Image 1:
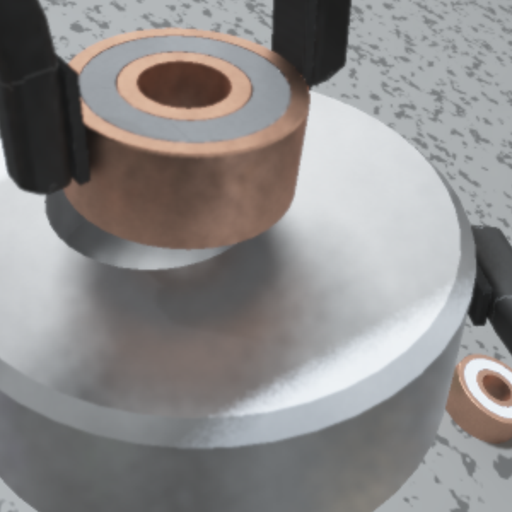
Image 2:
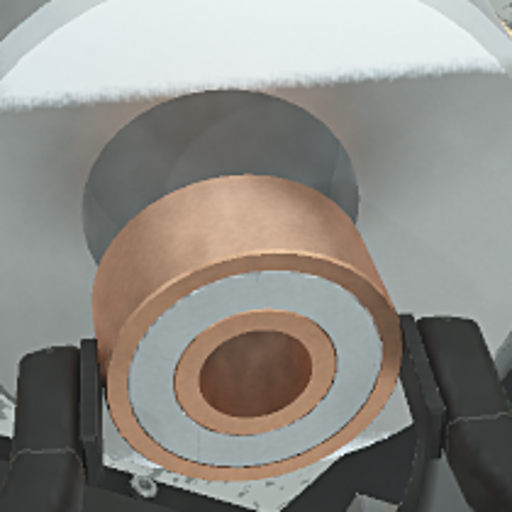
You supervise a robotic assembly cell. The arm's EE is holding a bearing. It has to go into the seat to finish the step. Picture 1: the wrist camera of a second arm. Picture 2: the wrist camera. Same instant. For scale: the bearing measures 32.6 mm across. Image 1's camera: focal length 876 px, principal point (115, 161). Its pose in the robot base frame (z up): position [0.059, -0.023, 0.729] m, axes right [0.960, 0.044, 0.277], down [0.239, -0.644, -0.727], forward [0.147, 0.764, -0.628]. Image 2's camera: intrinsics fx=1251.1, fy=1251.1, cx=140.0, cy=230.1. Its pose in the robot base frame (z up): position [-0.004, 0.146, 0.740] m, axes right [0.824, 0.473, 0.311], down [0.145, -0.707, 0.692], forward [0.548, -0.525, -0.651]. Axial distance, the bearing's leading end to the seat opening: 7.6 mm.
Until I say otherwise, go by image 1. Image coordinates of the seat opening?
(153, 192)
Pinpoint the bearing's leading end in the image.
(177, 172)
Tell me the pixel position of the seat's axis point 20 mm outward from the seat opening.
(146, 78)
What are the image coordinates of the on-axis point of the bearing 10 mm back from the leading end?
(182, 111)
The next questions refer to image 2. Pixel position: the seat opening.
(220, 213)
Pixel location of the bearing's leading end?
(231, 294)
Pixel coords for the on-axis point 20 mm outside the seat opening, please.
(235, 317)
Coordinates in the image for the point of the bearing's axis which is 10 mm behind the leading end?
(248, 349)
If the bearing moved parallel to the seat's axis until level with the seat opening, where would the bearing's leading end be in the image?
(225, 256)
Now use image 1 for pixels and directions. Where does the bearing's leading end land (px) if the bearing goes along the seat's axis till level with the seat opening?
(179, 214)
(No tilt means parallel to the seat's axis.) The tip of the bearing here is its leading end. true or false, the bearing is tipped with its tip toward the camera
true
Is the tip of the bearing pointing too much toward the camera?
Yes
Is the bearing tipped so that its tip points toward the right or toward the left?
Its tip points toward the left.
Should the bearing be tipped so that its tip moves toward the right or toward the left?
Its tip should move toward the right.
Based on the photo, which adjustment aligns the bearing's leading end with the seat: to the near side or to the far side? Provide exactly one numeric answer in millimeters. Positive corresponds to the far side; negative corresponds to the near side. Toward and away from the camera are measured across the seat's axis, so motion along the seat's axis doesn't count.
5.2
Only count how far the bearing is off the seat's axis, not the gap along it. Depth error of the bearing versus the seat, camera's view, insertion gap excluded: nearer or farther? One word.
nearer
